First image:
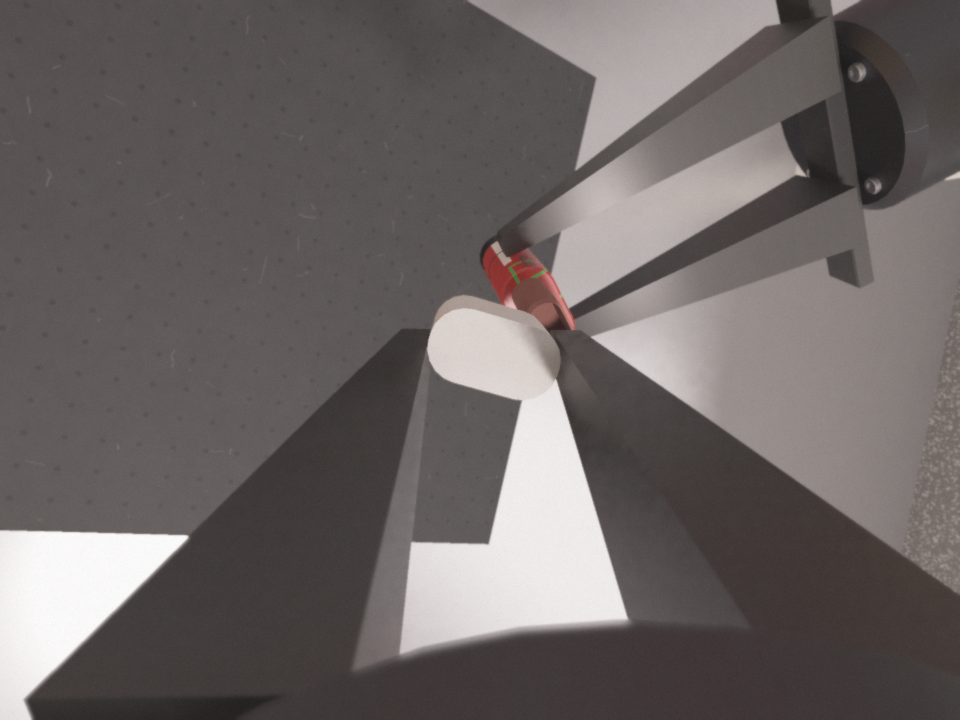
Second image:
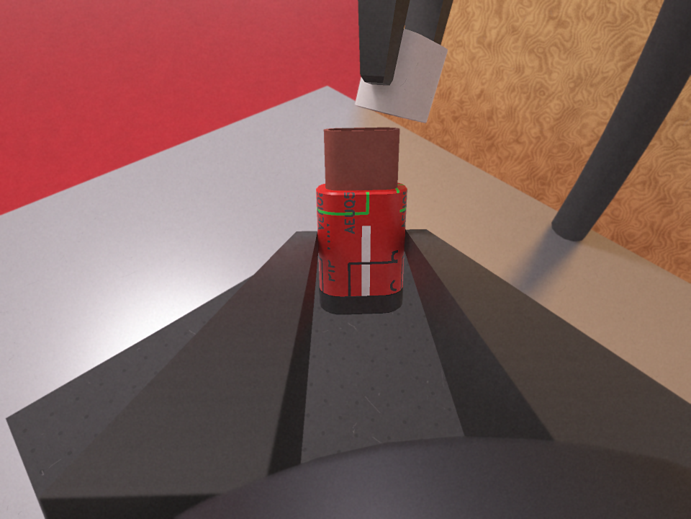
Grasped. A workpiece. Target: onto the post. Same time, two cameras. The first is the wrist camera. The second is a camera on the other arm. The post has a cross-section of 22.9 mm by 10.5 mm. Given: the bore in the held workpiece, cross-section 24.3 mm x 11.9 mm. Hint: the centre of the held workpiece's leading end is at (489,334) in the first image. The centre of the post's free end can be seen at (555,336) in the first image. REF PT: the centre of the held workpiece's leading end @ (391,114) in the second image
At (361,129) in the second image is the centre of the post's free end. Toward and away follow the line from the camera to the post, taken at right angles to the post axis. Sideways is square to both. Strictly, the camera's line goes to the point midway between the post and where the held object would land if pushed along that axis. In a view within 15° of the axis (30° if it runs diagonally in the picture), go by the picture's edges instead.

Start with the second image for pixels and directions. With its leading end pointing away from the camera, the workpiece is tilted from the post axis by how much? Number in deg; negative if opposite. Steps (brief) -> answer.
If it were straight, the workpiece would be seen about 87° from end-on
It's seen about 89° from end-on
Its back end leans 89 - 87 = 2° away from the camera, so its leading end points toward the camera
=> -2
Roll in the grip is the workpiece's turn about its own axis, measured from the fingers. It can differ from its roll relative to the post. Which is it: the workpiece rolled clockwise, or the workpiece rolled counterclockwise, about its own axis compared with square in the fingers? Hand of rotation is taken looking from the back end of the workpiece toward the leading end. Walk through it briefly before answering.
Across its leading end, its midline runs from (373,109) to (411,120)
Square in the fingers, that would run from (369,108) to (414,120)
So it's rolled about 16° clockwise
=> clockwise
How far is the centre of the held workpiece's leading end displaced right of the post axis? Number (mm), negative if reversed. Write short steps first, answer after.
Leading end at (391,114), post at (361,129)
Gap along the axis ≈ 3.2 mm
Pushed straight on, it lands at (391,124)
Its miss has a component of 29.5 px right
Scale that way ≈ 3.14 px/mm
Offset = 29.5 / 3.14 = 9.4 mm
=> 9.4
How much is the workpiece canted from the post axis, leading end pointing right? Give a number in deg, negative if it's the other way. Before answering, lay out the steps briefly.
Leading end at (391,114)
20 mm back along its center line: (408,49)
If it were straight, that would be at (393,47)
The difference has a component of 15.4 px right
At about 3.2 px/mm, that's 15.4 / 3.2 = 4.8 mm
Its back end leans asin(4.8 / 20) = 14° that way, so its leading end points left
=> -14
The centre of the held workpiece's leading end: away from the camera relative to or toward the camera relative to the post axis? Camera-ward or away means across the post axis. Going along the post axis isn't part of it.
away
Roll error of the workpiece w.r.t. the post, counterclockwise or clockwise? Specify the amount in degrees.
counterclockwise, 44°
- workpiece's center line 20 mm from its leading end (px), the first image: (493,352)
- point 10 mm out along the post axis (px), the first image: (565,351)
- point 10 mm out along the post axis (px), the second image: (361,93)
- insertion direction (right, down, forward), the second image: [0.01, 0.92, 0.39]
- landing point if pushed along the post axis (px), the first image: (487,330)
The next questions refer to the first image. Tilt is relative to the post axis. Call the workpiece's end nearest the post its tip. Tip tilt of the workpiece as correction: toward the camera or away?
As correction, the tip should be tilted 14° toward the camera.
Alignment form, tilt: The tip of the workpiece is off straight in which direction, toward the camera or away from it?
The tip is off straight by 14° away from the camera.
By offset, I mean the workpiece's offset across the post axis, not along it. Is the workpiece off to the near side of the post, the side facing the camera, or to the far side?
near
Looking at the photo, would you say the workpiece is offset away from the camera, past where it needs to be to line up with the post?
No
